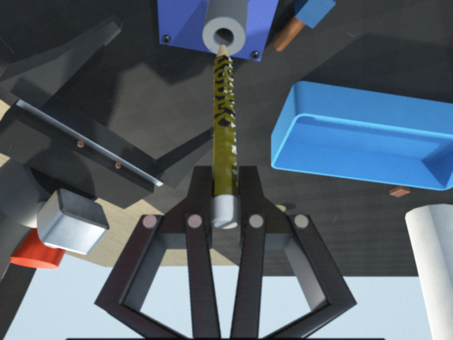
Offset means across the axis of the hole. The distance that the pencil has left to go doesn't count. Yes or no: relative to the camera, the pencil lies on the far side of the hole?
No
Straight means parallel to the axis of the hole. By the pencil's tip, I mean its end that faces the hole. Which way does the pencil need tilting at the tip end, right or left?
Right
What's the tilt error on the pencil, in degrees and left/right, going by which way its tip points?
5° left
